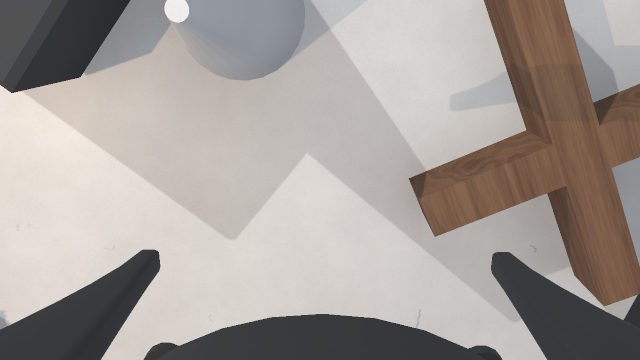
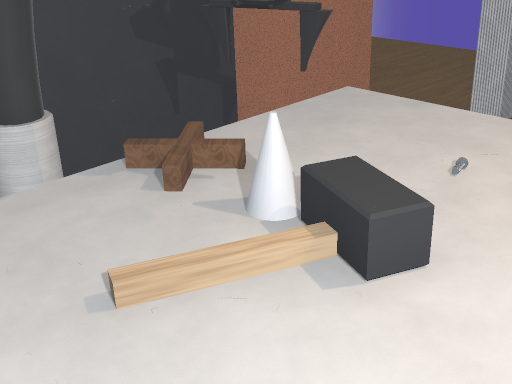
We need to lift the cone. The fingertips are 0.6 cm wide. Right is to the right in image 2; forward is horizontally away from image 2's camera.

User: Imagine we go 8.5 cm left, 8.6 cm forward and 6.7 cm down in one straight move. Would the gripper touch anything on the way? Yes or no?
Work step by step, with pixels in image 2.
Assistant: Path of the gripper's tip: [265, 67] to [192, 110]
Height above the table: 12.1 cm to 5.4 cm
Nothing is in the way.
Answer: No
